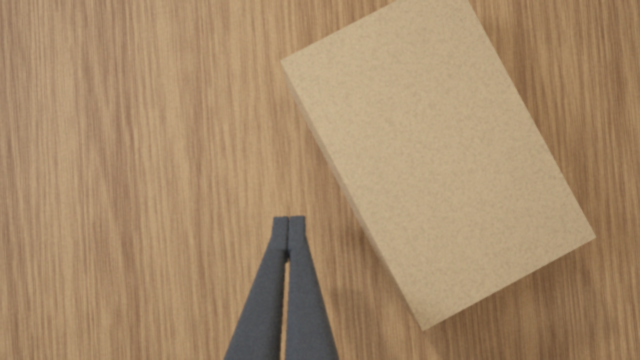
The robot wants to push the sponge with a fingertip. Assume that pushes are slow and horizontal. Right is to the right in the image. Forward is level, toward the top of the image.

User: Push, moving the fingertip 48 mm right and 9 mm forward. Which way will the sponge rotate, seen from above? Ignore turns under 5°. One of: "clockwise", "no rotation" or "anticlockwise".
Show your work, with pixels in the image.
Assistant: The push goes from (289, 223) to (421, 196).
In the image, it goes mostly right.
The center of mass is at (424, 153). Projected to the push's height, it's at (429, 151).
The push's line passes below the center of mass.
Pushing right, below the center of mass, turns it counterclockwise.
Answer: anticlockwise

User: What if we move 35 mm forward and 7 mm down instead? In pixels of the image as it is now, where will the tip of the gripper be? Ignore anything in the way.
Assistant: (291, 128)
